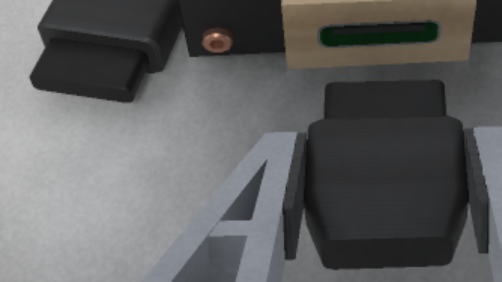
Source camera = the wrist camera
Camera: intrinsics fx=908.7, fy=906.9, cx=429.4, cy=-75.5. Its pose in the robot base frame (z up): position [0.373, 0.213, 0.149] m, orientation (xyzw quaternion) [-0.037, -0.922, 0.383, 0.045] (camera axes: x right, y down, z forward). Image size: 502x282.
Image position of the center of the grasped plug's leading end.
(385, 89)
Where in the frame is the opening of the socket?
(379, 34)
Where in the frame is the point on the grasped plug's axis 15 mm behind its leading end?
(386, 177)
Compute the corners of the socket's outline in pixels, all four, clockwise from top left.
(319, 26), (439, 21), (437, 41), (320, 46)
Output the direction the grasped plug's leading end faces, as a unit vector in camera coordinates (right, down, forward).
[-0.05, -0.68, 0.74]
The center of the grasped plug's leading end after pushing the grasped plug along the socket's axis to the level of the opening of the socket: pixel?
(381, 42)
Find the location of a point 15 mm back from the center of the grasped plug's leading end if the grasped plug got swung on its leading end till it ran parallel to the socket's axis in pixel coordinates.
(392, 179)
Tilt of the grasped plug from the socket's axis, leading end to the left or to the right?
right
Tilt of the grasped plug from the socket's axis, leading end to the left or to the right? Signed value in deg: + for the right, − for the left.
3
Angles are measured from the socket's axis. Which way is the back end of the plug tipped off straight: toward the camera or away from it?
The back end is tipped toward the camera.
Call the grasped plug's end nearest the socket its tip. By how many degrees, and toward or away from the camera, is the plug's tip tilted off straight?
2 degrees, away from the camera.
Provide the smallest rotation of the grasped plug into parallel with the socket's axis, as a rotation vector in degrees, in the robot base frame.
[-2, 0, 3]
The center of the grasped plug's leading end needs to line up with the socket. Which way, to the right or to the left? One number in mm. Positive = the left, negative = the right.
0.1
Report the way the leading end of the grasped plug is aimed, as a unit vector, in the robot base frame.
[-0.06, -1.00, -0.04]
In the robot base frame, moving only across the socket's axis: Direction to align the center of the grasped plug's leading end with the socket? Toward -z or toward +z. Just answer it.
+z
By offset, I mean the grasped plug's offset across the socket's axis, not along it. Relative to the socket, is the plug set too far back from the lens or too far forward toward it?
Too far back from the lens, 2.0 mm.
